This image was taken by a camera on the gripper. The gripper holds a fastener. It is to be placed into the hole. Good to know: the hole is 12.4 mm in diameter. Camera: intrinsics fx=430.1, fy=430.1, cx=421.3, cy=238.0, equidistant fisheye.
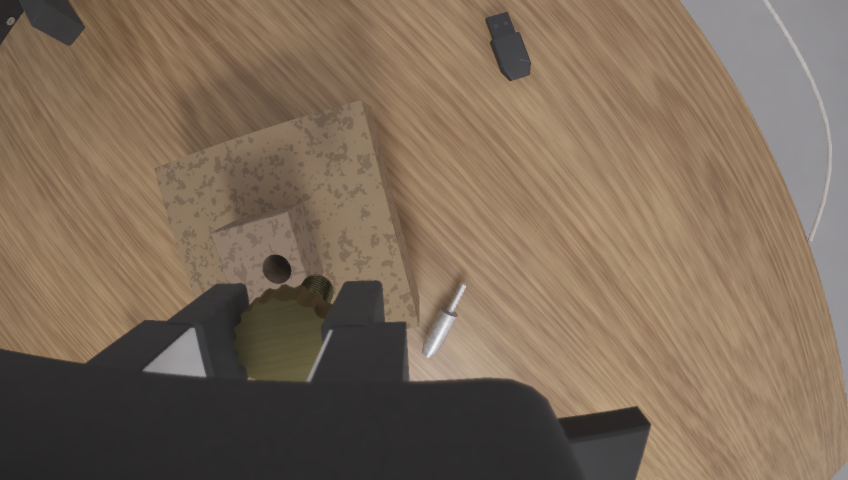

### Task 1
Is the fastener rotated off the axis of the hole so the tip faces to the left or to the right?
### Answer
left
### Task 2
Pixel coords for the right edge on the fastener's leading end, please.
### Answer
(333, 289)
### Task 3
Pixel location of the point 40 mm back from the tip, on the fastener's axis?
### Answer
(290, 341)
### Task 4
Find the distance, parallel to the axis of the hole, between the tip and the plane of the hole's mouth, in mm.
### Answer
18.9 mm
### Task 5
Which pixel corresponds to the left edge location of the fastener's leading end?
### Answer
(301, 289)
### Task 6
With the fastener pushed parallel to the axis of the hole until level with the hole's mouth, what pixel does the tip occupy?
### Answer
(328, 273)
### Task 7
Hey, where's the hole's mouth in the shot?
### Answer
(276, 269)
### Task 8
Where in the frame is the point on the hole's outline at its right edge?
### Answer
(291, 269)
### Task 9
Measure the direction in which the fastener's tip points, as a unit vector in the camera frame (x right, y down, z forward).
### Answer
[-0.04, -0.23, 0.97]
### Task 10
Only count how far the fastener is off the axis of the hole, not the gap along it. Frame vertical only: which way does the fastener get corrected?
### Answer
Toward the top
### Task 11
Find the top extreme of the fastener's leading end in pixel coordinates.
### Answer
(316, 274)
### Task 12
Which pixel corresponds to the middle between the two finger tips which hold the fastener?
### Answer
(298, 325)
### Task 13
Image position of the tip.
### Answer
(317, 289)
